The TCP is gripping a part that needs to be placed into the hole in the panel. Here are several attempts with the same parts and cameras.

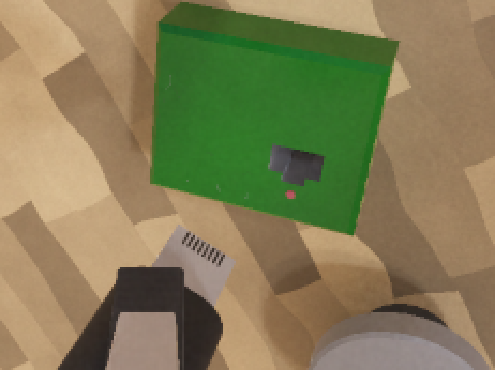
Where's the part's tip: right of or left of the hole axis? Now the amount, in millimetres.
left, 8.8 mm

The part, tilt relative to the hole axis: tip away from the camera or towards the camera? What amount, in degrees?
0°

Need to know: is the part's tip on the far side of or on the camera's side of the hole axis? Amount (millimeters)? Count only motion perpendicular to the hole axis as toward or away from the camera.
camera's side, 2.9 mm

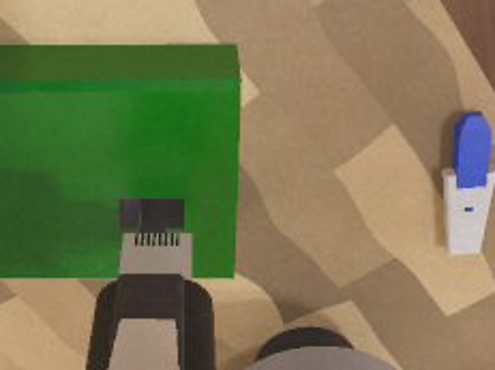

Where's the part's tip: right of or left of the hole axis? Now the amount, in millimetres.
right, 1.5 mm

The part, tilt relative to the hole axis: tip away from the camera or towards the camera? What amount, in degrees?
0°

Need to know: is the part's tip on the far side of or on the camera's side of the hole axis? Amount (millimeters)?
far side, 1.4 mm

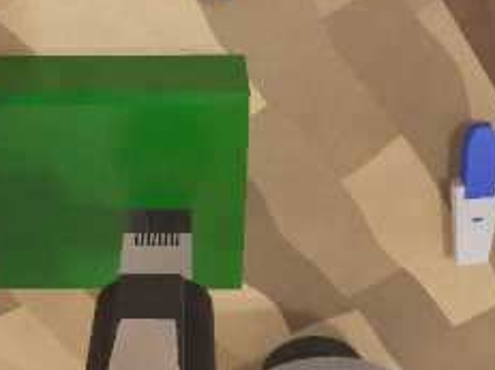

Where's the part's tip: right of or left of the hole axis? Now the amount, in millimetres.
0.0 mm

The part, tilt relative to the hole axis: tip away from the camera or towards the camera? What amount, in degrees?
0°

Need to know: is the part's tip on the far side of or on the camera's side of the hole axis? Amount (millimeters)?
0.0 mm

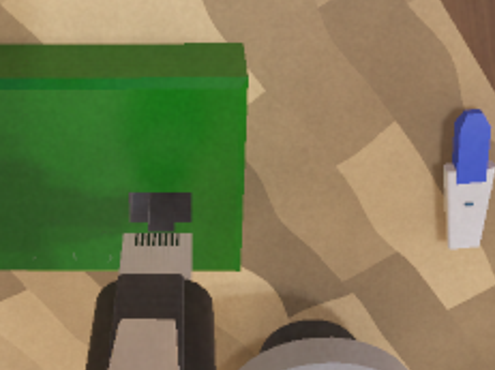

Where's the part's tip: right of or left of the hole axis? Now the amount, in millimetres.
0.0 mm

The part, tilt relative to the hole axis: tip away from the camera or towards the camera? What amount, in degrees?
0°

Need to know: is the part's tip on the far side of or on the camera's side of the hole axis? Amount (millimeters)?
0.0 mm

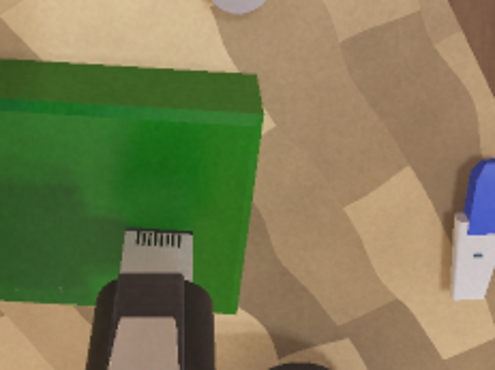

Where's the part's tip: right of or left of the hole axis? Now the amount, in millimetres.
0.0 mm

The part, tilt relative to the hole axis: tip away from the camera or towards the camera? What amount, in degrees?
0°

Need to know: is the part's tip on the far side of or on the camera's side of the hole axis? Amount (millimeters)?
0.0 mm

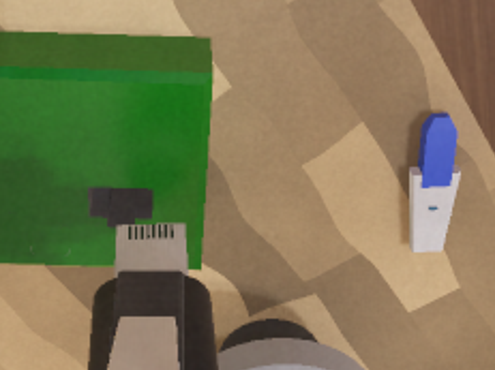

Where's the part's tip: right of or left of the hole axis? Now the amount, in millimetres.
right, 6.0 mm

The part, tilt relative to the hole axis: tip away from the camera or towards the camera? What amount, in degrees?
towards, 3°

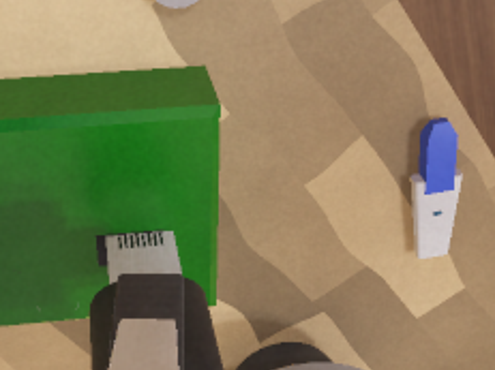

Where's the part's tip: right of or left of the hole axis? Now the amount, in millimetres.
right, 1.6 mm

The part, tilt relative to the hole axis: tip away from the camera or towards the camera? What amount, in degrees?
0°

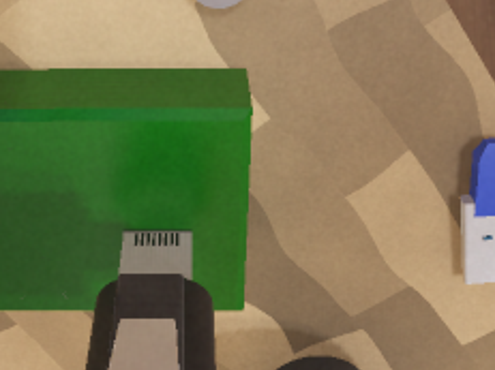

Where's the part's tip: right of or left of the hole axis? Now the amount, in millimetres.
right, 0.1 mm

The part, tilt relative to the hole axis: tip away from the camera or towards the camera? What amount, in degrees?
0°

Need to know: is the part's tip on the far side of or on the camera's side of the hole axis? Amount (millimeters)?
0.0 mm
